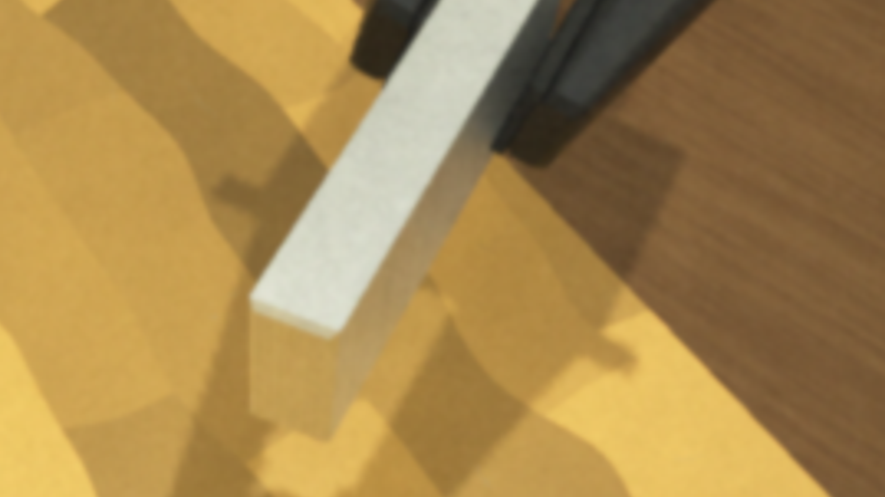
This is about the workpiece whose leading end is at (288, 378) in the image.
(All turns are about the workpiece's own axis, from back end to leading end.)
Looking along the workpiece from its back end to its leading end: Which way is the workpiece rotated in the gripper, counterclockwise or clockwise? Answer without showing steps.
clockwise
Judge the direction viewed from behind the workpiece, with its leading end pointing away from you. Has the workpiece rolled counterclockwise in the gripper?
no
